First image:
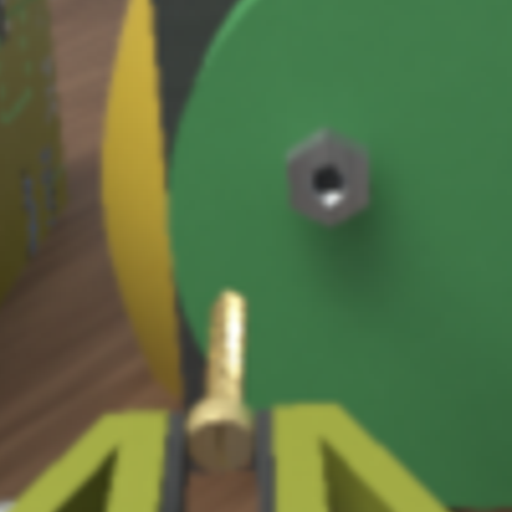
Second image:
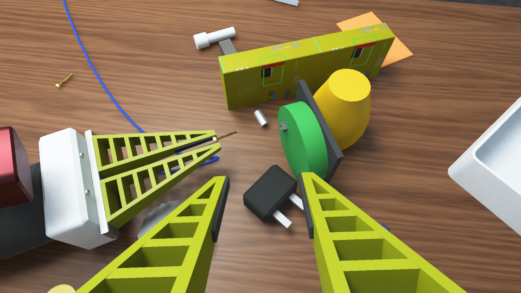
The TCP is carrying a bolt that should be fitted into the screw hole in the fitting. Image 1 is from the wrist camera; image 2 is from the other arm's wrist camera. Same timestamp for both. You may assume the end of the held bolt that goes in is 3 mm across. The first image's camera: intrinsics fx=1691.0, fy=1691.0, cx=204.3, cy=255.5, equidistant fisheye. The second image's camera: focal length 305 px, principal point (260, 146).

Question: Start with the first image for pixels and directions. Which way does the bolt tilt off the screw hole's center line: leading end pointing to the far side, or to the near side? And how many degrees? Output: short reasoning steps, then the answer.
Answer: If it were straight, the bolt would be seen about 21° from end-on
It's seen about 29° from end-on
Its back end leans 29 - 21 = 8° to the far side, so its leading end points to the near side
Answer: 8° to the near side
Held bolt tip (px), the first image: (230, 307)
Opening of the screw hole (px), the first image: (328, 183)
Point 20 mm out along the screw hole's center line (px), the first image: (324, 240)
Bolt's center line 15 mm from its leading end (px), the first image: (224, 394)
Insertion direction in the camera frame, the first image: [0.09, -0.33, 0.94]
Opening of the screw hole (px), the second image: (280, 127)
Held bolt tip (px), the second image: (237, 131)
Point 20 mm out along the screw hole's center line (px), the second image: (260, 133)
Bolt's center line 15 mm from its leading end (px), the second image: (221, 137)
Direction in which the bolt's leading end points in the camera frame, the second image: [0.93, -0.36, 0.06]
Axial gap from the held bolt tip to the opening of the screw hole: 38.9 mm
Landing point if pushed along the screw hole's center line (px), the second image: (277, 120)
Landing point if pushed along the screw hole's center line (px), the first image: (256, 183)

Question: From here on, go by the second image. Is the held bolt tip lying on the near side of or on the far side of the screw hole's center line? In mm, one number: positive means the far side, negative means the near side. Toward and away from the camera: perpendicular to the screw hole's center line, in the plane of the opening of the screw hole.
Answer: 3.9
